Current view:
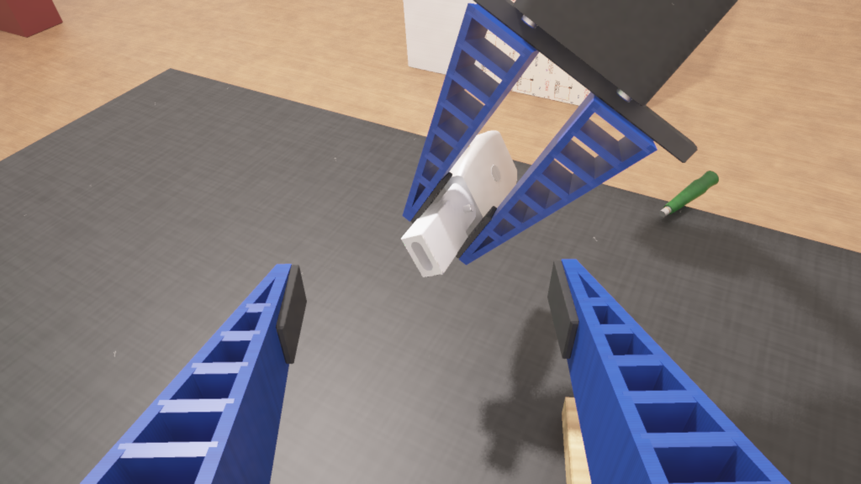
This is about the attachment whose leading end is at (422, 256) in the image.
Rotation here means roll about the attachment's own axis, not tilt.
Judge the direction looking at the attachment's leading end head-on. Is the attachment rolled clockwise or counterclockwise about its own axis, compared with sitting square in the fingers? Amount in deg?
Clockwise, 31 degrees

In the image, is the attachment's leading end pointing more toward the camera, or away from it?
Toward
